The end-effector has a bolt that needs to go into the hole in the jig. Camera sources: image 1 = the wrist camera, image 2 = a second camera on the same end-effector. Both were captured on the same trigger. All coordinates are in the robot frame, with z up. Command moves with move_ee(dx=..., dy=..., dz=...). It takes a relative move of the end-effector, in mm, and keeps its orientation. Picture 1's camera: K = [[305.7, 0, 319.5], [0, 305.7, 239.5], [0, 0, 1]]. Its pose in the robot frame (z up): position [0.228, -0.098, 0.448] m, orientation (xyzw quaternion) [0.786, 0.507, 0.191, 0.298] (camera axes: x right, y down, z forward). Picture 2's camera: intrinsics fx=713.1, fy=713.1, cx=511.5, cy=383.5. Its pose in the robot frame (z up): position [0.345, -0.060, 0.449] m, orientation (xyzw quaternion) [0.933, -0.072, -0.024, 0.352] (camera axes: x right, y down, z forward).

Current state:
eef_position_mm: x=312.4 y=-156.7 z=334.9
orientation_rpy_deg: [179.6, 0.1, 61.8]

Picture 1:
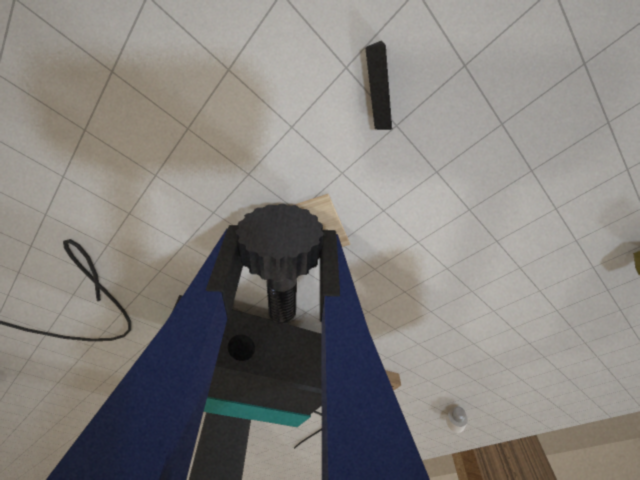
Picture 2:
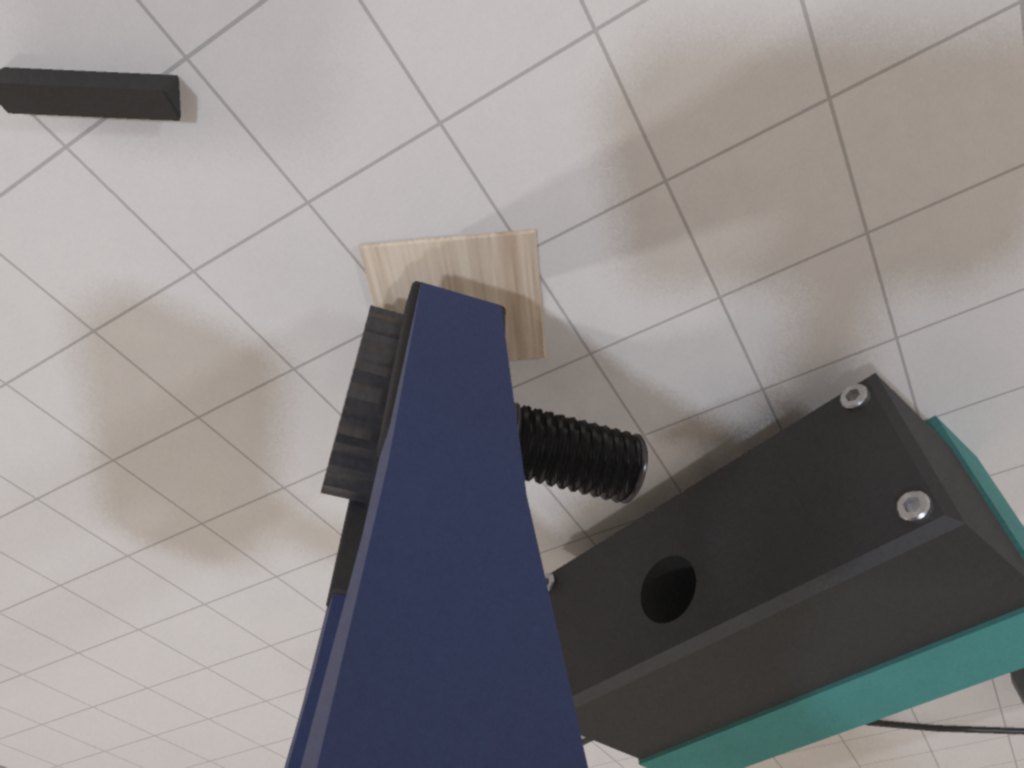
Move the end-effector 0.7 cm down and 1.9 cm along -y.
move_ee(dx=0.0, dy=-19.0, dz=-7.0)
